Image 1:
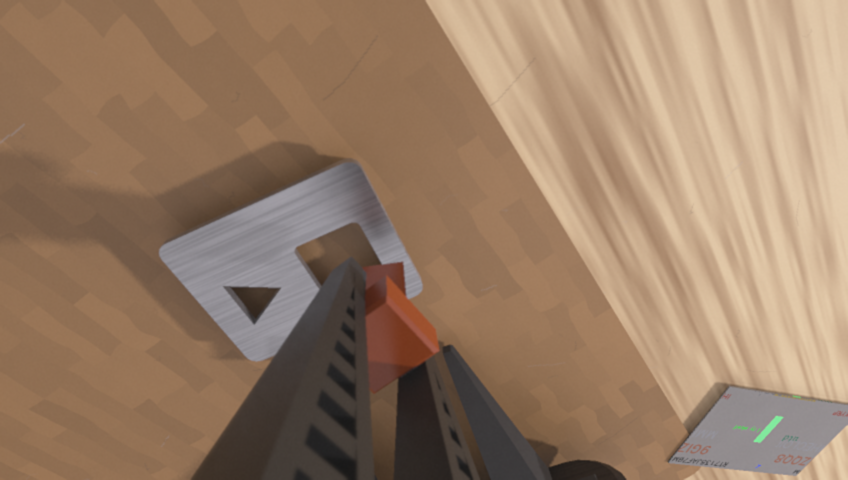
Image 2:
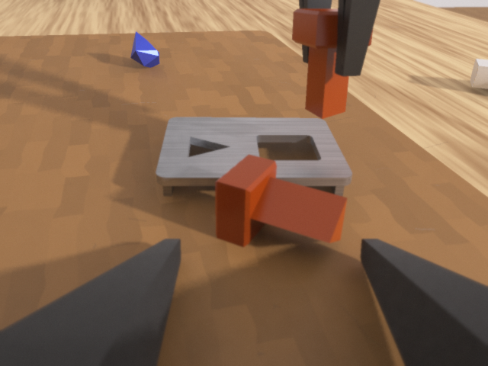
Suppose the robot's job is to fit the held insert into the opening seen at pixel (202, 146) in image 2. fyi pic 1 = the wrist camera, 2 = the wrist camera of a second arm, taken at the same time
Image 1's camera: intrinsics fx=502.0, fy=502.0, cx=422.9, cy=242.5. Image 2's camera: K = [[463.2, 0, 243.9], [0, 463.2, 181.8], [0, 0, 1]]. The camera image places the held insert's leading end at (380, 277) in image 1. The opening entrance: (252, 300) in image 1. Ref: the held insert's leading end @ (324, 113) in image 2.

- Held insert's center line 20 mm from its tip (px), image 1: (380, 314)
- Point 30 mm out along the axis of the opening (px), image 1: (235, 367)
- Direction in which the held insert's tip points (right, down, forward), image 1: [-0.07, -0.41, 0.91]
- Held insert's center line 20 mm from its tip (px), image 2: (328, 55)
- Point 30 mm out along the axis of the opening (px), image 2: (201, 66)
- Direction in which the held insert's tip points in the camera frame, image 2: [-0.01, 0.92, 0.39]
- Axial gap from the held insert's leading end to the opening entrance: 14 mm
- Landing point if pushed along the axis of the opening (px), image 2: (319, 149)
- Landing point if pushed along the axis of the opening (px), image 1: (377, 251)

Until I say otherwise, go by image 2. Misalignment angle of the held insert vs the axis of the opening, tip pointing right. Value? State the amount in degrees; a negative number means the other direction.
+1

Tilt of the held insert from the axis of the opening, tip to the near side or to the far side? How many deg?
Near side, 7°

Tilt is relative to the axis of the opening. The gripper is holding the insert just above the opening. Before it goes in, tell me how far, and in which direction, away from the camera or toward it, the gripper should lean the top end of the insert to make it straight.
7 degrees, toward the camera

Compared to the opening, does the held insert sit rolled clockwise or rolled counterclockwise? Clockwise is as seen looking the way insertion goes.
Counterclockwise

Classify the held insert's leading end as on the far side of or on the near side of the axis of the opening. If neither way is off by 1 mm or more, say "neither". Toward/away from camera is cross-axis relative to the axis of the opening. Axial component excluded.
Far side
